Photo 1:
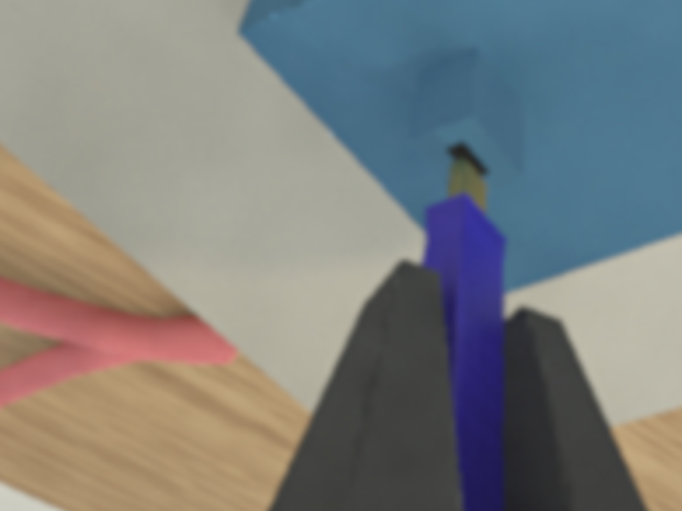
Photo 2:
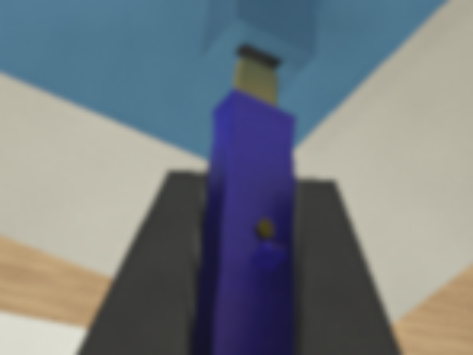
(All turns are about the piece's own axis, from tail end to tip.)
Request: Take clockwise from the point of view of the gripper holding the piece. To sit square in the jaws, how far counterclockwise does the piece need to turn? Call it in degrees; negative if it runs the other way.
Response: 29
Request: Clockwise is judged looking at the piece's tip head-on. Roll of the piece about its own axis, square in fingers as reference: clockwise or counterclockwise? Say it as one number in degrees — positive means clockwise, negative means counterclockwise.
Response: -29
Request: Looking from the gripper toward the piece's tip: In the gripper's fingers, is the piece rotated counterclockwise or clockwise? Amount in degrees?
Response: Clockwise, 29 degrees
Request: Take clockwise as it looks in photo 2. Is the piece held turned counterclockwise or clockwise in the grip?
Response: Clockwise
